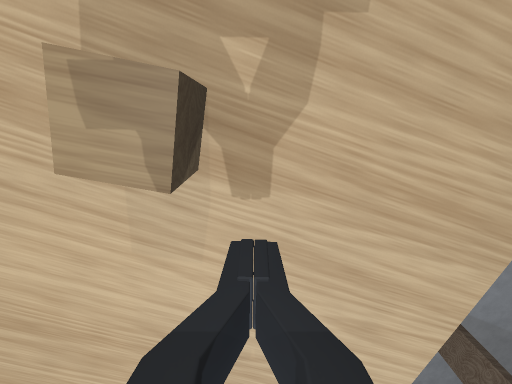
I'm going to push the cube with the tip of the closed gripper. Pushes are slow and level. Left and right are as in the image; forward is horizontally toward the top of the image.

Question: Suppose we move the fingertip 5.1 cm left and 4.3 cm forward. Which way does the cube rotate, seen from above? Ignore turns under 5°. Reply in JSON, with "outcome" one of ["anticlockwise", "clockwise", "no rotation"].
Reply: {"outcome": "clockwise"}

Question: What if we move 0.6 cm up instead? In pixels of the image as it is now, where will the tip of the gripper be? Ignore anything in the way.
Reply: (253, 271)

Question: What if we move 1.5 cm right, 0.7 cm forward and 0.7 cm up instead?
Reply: (290, 259)

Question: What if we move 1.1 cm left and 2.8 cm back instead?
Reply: (230, 311)
